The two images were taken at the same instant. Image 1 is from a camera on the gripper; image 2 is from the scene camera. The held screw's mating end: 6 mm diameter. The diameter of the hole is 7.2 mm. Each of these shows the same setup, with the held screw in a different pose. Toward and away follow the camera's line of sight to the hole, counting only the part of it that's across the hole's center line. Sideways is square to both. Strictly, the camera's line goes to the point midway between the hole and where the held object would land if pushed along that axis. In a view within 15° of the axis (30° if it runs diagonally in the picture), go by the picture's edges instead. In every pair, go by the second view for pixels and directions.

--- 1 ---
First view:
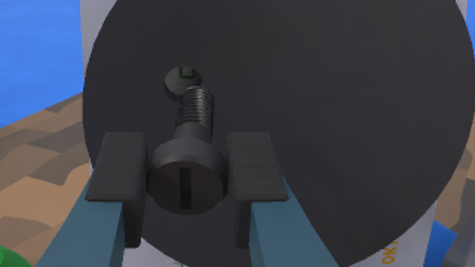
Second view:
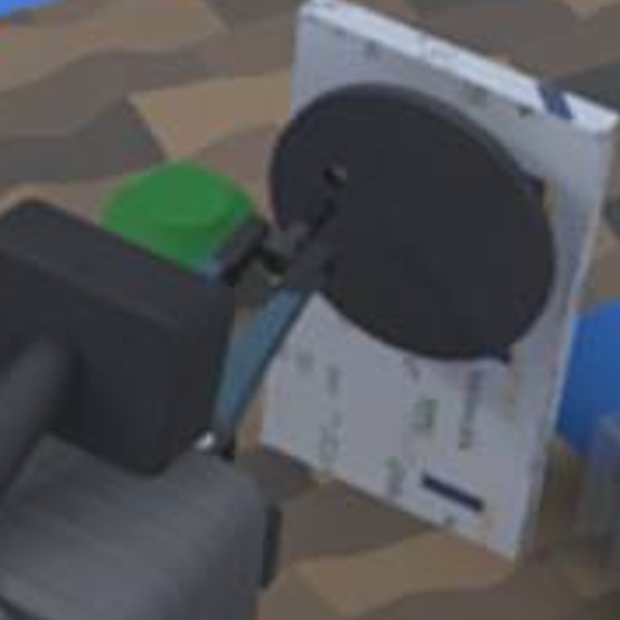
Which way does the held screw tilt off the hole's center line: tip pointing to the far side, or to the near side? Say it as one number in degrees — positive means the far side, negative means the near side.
-14.2
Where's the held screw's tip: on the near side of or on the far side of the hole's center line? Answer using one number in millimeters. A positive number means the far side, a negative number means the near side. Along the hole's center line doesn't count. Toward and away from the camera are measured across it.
-1.7
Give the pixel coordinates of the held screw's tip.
(327,202)

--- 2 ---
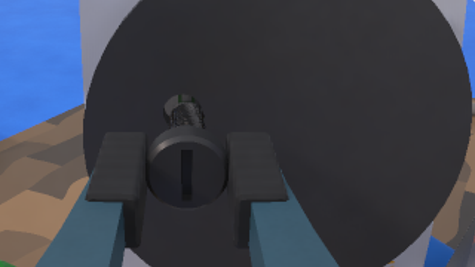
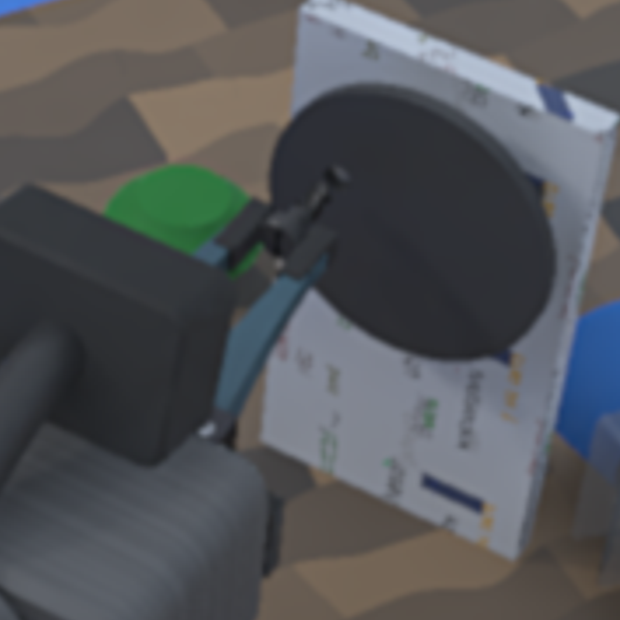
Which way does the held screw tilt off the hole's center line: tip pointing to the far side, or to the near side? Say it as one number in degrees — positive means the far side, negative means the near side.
0.8
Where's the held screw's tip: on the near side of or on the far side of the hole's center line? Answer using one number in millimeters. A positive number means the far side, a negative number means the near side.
-2.6
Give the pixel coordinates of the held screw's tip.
(323,192)

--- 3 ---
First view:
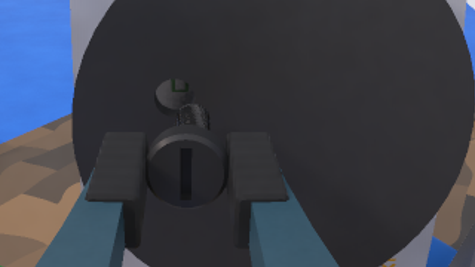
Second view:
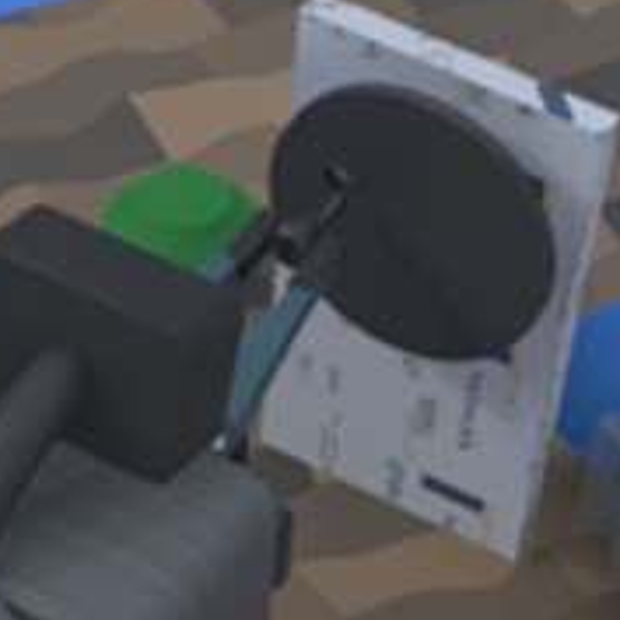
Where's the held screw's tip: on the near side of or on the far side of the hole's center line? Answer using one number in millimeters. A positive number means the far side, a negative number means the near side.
0.2
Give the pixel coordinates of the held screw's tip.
(336,203)

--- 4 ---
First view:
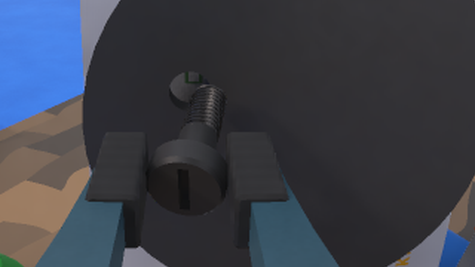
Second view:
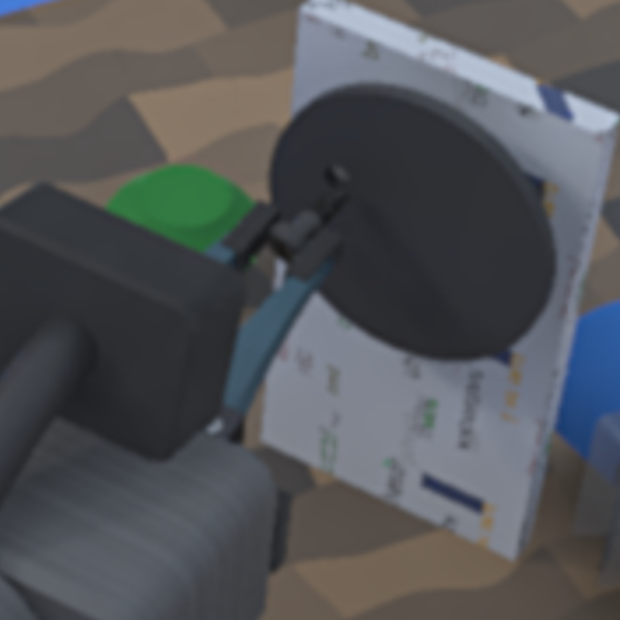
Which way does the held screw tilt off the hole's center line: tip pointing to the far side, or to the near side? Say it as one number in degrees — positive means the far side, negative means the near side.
-18.5
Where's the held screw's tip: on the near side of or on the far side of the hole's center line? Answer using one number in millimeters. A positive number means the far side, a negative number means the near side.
-1.6
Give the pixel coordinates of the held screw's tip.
(341,192)

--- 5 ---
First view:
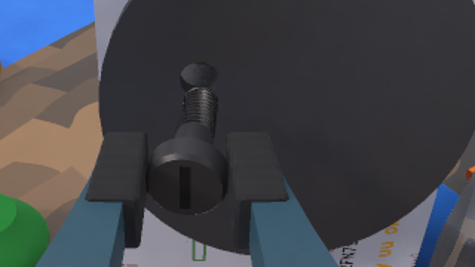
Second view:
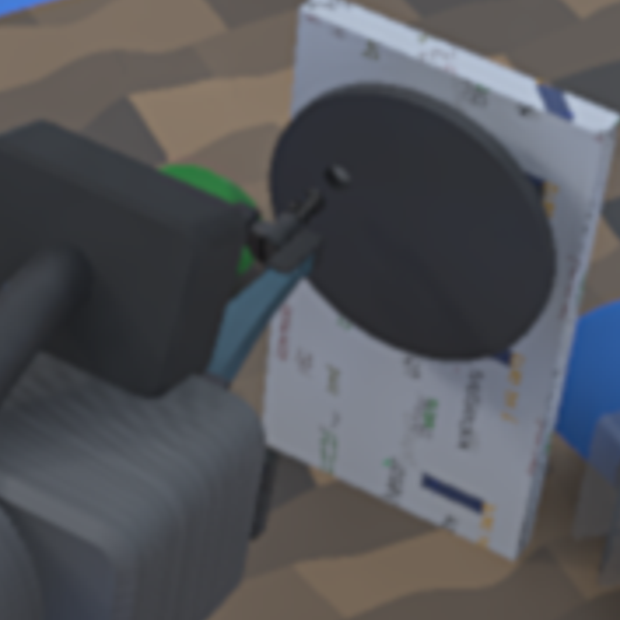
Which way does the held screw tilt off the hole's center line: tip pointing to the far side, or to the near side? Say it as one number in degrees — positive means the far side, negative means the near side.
-6.6
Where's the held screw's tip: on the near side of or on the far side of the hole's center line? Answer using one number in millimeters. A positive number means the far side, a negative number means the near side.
-1.2
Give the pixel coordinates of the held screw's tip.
(317,198)
